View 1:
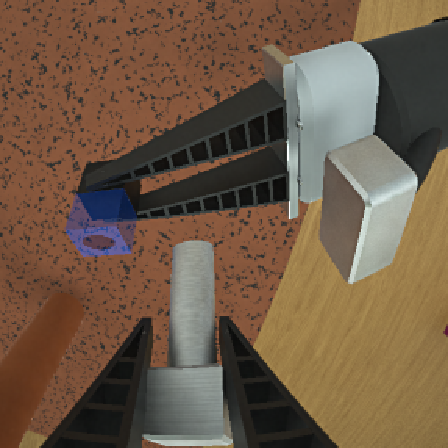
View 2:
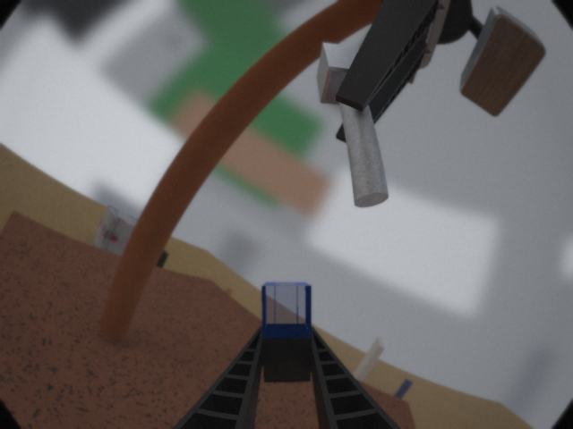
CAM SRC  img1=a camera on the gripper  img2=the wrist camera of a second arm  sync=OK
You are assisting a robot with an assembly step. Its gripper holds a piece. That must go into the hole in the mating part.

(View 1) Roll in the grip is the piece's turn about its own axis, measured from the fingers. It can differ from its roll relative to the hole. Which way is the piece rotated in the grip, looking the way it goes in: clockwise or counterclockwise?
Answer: counterclockwise
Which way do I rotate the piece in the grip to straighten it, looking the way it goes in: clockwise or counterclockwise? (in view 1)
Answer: clockwise
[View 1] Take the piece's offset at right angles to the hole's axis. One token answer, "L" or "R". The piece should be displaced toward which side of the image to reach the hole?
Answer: L
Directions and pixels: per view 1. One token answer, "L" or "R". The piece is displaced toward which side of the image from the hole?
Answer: R
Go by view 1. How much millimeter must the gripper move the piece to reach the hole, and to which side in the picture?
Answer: 33.6 mm to the left
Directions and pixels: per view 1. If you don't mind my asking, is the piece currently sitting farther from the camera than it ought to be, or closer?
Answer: closer
